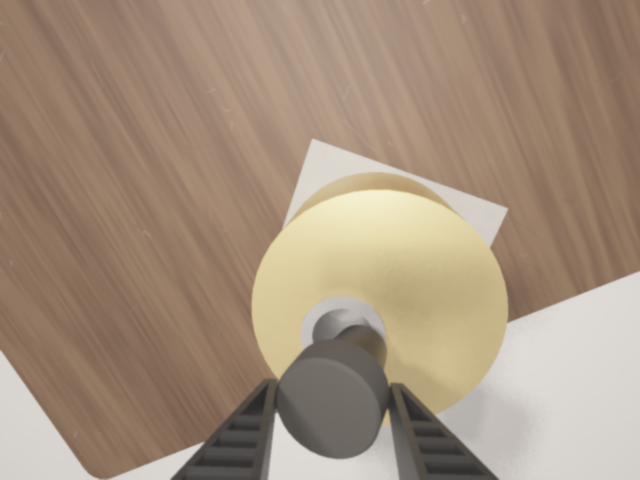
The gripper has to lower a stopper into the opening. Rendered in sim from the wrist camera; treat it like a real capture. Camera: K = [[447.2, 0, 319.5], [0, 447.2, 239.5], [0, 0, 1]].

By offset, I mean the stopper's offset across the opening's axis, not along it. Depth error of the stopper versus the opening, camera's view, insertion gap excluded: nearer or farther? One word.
farther
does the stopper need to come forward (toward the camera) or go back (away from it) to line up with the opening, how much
forward, 1.4 mm
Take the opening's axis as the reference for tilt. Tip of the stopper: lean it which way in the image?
Left
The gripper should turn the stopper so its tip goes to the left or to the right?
So the tip goes to the left.
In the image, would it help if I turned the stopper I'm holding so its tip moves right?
No
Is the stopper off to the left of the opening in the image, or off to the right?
It's off to the right.
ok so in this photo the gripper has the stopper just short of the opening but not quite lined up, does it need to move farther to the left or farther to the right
farther to the left
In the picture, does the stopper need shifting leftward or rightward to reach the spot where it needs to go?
It needs shifting leftward.
